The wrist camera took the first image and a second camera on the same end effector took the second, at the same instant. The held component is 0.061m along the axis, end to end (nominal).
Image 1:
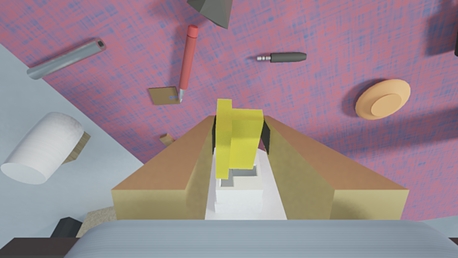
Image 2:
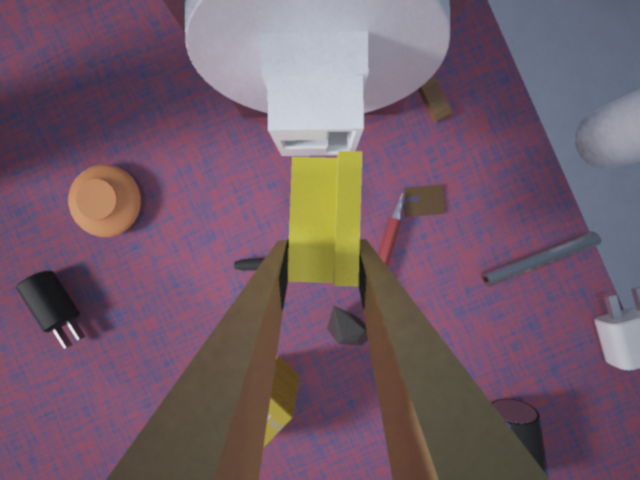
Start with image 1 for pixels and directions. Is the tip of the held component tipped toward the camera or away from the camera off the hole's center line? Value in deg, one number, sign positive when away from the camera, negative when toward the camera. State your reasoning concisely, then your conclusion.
If it were straight, the held component would be seen about 37° from end-on
It's seen about 34° from end-on
Its back end leans 37 - 34 = 3° toward the camera, so its tip points away from the camera
Answer: 3

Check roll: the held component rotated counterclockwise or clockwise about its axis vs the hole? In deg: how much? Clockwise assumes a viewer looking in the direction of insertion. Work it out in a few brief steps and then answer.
Across its tip, its midline runs from (216, 162) to (252, 163)
Matched to the hole, that would run from (216, 162) to (252, 163)
So it's rolled about 0°
Answer: 0°

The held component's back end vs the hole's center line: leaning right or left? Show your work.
Tip at (234, 163)
50 mm back along its center line: (238, 125)
If it were straight, that would be at (235, 123)
The difference has a component of 3.3 px right
At about 1.33 px/mm, that's 3.3 / 1.33 = 2.5 mm
Its back end leans asin(2.5 / 50) = 3° that way, so its tip points left
Answer: right

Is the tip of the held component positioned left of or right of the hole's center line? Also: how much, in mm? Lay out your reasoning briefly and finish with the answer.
Tip at (234, 163), hole at (238, 170)
Gap along the axis ≈ 8.1 mm
Pushed straight in, it lands at (234, 168)
Its miss has a component of 4.6 px left
Scale that way ≈ 1.06 px/mm
Offset = 4.6 / 1.06 = 4.3 mm
Answer: left, 4.3 mm

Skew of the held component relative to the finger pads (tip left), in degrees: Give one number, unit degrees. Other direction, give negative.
3

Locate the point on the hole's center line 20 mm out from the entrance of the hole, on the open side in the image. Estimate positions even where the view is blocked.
(239, 156)

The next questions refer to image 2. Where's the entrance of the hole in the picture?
(316, 144)

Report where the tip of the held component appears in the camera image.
(325, 161)

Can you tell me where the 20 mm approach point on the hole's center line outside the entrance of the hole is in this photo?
(317, 184)

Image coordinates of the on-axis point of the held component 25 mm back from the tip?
(323, 210)

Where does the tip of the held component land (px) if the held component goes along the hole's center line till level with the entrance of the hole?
(325, 145)
